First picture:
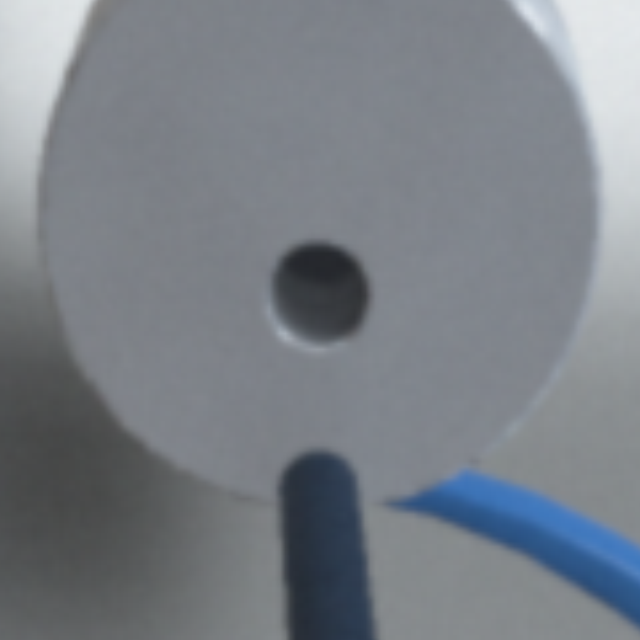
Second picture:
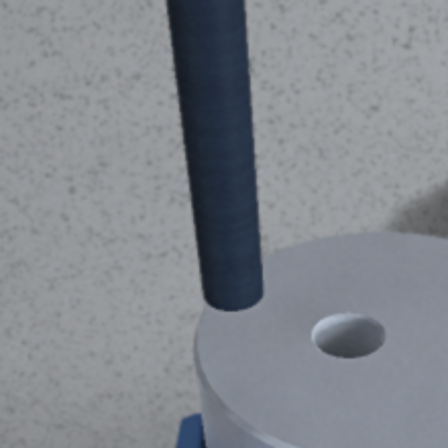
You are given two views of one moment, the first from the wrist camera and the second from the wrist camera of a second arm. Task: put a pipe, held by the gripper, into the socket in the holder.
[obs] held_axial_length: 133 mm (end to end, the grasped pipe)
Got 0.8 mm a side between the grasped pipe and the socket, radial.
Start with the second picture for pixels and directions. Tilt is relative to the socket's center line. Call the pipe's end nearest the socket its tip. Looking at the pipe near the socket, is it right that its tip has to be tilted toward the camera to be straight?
Yes
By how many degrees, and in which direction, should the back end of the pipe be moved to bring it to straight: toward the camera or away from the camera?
3°, away from the camera
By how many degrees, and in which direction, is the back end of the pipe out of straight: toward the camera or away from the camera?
3°, toward the camera
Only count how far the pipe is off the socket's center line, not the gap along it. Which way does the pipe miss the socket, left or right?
left
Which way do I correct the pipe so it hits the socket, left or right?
right
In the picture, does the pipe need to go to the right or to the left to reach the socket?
It needs to go to the right.
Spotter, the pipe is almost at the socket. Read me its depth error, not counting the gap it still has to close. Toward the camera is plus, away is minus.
+1.9 mm
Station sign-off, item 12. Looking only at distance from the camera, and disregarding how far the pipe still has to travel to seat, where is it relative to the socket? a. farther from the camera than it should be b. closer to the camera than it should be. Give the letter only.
b
